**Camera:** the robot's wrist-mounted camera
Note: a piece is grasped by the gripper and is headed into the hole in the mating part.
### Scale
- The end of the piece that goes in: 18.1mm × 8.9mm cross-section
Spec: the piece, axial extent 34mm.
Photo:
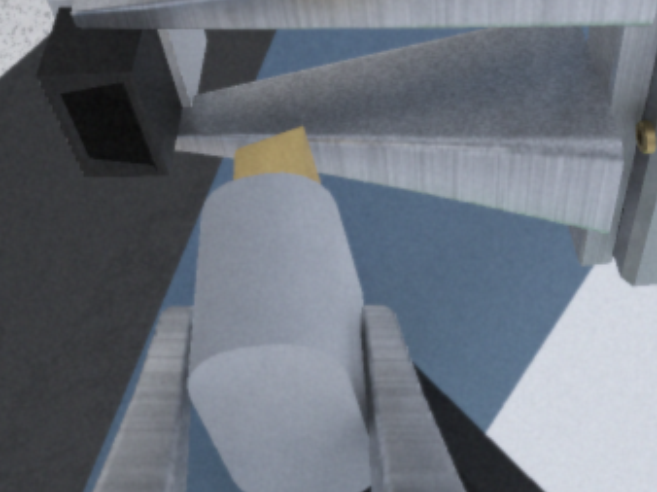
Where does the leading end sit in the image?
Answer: (284, 181)

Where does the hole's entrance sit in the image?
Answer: (105, 130)

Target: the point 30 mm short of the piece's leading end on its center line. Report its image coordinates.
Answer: (287, 396)

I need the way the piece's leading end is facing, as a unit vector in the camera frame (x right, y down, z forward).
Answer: [0.01, -0.61, 0.79]

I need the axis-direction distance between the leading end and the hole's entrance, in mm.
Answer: 12 mm

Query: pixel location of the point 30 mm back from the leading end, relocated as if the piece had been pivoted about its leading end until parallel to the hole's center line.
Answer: (263, 418)

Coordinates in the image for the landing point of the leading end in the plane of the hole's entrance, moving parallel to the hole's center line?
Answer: (291, 108)

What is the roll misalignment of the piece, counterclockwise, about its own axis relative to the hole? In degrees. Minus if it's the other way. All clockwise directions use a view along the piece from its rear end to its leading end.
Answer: 6

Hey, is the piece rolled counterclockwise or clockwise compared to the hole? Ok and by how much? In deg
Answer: counterclockwise, 6 degrees

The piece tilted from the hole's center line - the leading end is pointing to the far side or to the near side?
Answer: far side

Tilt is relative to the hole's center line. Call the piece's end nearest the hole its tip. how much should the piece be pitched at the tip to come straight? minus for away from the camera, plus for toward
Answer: +10°

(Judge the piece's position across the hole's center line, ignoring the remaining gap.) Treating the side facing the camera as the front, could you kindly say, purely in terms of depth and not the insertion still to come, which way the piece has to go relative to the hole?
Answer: Toward the back

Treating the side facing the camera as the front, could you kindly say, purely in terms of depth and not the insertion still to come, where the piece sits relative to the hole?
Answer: In front of it

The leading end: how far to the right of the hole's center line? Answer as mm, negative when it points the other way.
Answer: 25

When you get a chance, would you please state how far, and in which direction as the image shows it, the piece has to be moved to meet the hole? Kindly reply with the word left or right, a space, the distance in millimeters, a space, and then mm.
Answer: left 25 mm

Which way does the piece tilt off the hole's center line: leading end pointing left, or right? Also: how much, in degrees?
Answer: left, 3 degrees

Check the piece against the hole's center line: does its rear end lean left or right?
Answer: right

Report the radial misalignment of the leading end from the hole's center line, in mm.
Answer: 27 mm
